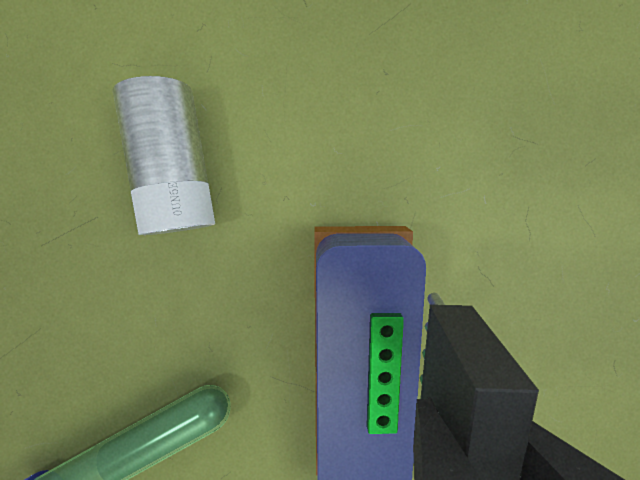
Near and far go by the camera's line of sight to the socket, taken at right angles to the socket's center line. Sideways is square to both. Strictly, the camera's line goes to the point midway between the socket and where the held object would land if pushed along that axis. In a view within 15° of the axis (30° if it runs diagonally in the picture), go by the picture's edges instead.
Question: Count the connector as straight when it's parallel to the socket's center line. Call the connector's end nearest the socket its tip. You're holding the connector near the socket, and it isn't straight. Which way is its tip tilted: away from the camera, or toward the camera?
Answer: toward
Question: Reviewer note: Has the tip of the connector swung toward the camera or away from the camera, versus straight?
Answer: The tip has swung 2° toward the camera.
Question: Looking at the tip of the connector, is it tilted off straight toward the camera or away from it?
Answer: Toward
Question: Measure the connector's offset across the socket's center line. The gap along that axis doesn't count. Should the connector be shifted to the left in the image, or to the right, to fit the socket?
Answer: It should be shifted to the left.
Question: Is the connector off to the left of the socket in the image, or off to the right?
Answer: It's off to the right.
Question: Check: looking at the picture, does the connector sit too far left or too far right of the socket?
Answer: Too far right
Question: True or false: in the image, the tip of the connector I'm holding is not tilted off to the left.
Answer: True
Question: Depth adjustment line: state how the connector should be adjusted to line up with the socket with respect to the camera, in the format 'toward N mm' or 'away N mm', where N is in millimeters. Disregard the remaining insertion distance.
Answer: away 12.7 mm
